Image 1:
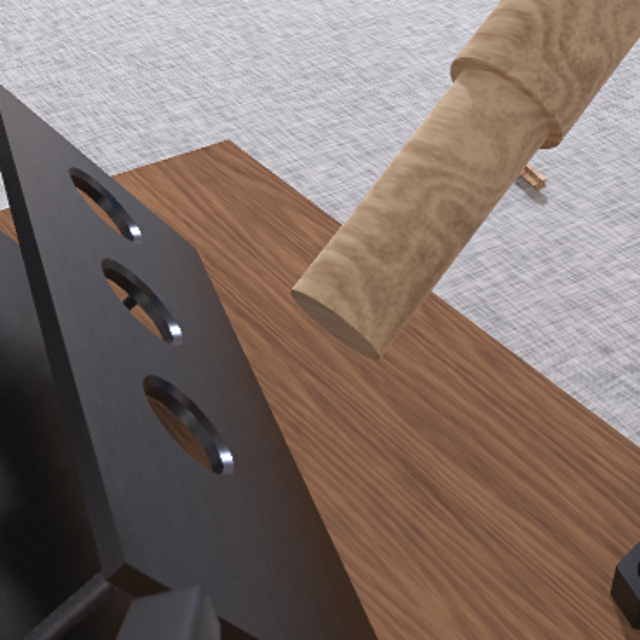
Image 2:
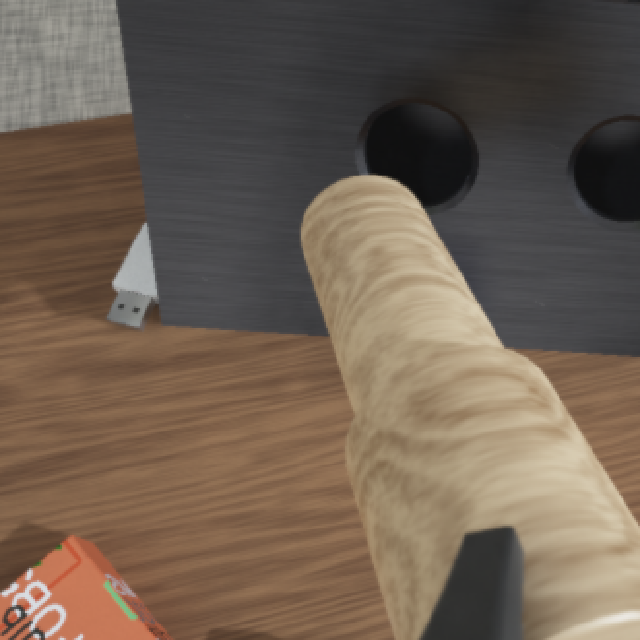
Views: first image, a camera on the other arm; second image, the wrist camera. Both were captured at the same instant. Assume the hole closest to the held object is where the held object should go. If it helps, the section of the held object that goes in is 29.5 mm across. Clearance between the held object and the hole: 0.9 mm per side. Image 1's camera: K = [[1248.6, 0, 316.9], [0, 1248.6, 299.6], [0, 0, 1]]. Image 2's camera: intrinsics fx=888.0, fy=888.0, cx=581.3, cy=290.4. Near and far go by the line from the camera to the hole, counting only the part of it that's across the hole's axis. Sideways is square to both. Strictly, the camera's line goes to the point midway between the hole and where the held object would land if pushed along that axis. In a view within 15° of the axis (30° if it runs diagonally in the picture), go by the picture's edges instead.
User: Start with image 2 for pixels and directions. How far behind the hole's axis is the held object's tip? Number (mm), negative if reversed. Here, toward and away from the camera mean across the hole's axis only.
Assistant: 4.7

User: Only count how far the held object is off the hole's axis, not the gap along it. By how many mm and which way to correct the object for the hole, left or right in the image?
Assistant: 4.0 mm right

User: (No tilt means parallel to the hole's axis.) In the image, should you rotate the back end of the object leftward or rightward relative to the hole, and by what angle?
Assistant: Leftward, 22°

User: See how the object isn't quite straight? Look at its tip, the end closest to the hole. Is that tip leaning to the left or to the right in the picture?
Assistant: Left
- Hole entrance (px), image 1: (189, 424)
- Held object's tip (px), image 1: (334, 325)
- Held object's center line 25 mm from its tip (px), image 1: (391, 251)
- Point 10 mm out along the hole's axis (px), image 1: (215, 401)
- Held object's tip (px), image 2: (364, 232)
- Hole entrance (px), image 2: (417, 158)
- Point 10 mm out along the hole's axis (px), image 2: (412, 170)
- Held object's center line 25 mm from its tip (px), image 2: (387, 284)
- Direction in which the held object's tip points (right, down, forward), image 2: [-0.39, -0.50, 0.77]
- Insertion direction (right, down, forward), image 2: [-0.02, -0.45, 0.89]
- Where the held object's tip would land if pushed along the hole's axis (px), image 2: (397, 166)
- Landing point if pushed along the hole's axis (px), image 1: (200, 442)

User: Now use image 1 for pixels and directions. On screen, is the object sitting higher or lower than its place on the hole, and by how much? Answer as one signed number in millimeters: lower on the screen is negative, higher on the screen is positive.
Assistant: -5.6 mm

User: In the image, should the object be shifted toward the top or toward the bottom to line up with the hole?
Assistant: Toward the top

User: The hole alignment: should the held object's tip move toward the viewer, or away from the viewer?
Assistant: Away
